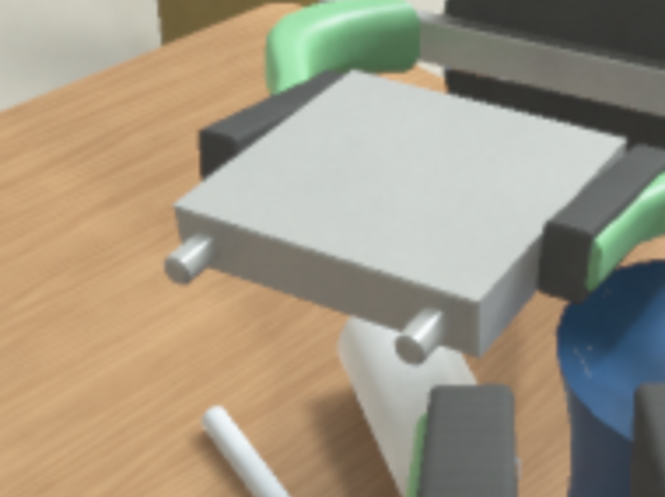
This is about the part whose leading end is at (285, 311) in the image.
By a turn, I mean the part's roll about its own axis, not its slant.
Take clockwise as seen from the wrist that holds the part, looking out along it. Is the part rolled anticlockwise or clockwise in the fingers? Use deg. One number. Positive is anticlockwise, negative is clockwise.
0
